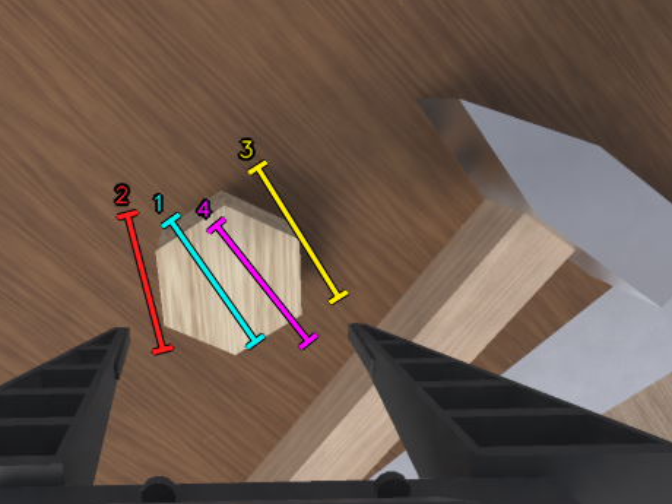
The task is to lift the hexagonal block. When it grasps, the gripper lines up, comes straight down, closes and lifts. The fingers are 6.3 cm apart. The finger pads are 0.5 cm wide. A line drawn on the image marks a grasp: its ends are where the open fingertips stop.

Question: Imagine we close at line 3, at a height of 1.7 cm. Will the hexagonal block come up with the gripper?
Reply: No
